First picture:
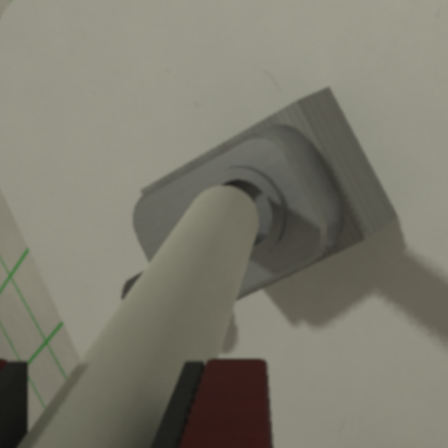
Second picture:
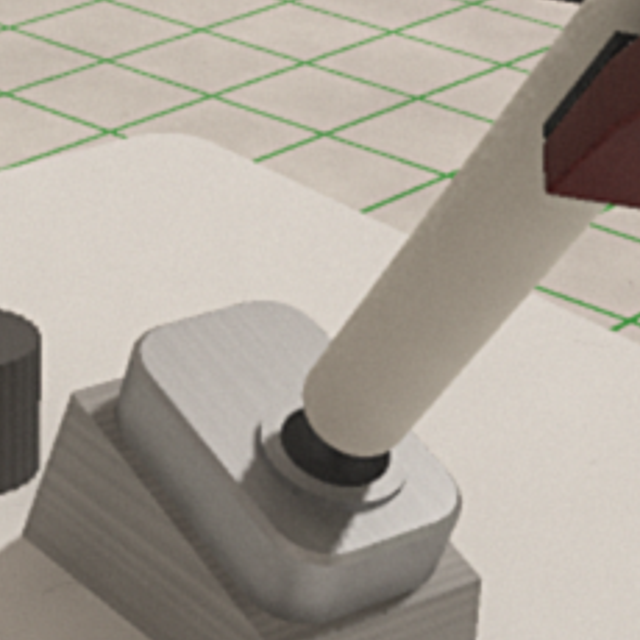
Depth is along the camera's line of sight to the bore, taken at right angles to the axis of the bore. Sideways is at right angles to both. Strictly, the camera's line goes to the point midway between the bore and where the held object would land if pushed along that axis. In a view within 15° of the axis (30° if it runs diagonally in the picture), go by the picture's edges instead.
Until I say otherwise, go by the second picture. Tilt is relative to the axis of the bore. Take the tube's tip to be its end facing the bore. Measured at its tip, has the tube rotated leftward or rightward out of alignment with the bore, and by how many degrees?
Leftward, 9°

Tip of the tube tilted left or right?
Left

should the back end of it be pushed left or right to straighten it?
left

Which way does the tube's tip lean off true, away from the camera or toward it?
Away

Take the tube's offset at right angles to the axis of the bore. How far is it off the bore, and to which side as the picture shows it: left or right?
1 mm to the right
